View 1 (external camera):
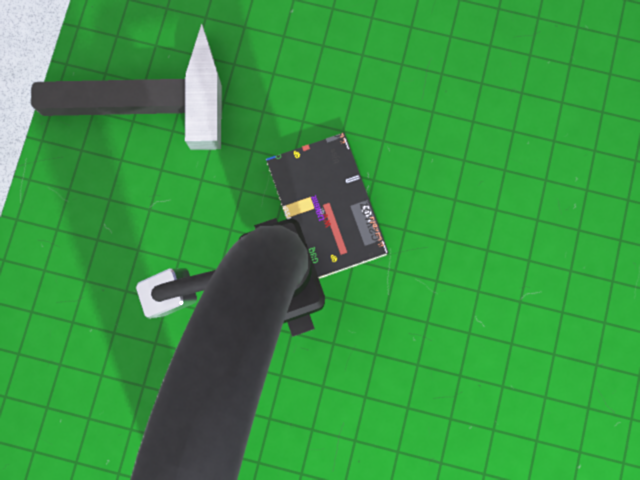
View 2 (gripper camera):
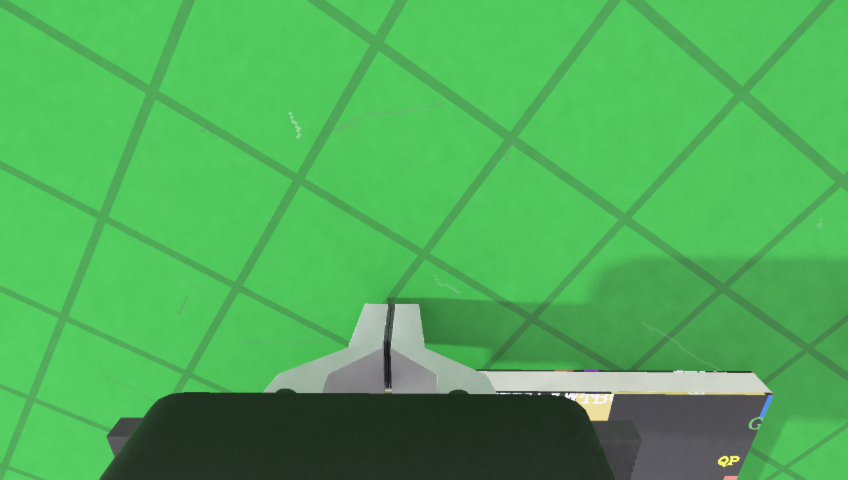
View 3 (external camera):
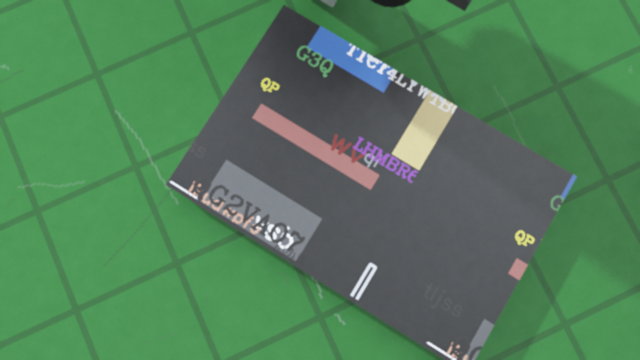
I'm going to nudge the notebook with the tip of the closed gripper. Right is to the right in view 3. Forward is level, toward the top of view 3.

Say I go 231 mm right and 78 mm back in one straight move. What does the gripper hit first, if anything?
The hammer
